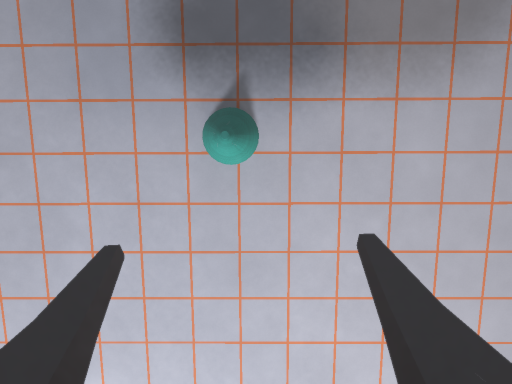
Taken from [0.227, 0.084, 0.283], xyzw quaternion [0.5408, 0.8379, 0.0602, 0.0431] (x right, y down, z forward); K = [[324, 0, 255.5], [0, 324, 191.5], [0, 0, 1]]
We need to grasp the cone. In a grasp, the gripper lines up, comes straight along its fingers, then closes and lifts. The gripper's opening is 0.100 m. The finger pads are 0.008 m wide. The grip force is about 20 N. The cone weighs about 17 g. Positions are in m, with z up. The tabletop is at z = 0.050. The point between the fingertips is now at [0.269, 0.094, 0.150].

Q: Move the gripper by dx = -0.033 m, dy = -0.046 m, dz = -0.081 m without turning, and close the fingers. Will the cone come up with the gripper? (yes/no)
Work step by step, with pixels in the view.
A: Open fingertips: [125, 136] and [279, 128]
Their height above the table: 0.019 m
Way in: clear.
The fingers overlap it by 0.019 m from their tips.
Width at the pads: 0.023 m
Once gripped, the pads press on it about 25° from head-on.
Weight: about 17 g
Center of mass: [229, 136]
The pads can hold that.
Answer: yes

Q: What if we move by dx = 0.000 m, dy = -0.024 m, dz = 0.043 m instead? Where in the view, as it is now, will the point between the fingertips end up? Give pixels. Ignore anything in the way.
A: [155, 258]

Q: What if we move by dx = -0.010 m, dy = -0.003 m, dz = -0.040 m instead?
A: [246, 204]
